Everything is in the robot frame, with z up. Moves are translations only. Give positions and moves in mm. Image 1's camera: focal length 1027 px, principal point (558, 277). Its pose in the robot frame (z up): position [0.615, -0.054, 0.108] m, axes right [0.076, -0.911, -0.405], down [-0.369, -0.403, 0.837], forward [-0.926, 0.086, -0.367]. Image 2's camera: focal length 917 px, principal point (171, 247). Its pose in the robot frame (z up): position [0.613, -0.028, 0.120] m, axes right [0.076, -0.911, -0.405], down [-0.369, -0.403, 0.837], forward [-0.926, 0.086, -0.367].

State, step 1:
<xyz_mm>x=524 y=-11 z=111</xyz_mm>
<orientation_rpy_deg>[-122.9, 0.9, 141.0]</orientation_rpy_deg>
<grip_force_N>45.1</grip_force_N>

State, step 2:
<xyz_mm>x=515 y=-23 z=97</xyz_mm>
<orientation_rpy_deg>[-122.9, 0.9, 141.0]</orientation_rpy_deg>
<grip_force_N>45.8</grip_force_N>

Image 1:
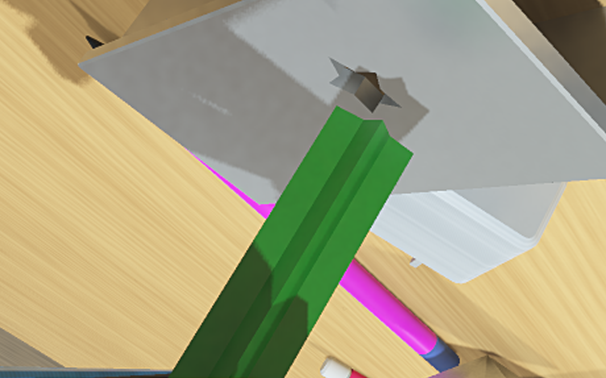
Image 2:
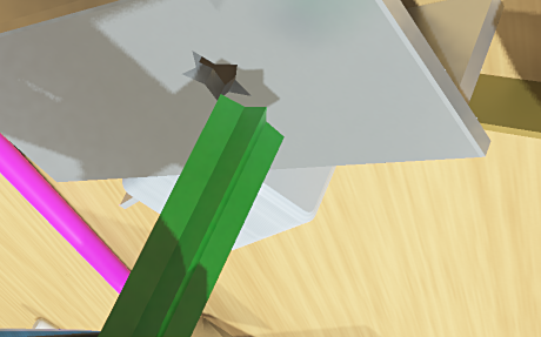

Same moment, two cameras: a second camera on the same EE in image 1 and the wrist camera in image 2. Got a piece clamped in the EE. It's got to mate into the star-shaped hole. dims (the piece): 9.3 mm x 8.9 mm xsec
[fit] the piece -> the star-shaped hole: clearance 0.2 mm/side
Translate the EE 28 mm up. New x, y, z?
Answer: x=515 y=-23 z=125
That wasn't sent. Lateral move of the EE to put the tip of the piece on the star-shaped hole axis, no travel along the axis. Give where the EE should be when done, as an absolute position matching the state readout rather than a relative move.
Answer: x=507 y=-16 z=97
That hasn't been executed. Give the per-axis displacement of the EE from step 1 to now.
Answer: x=-9 y=-12 z=-14
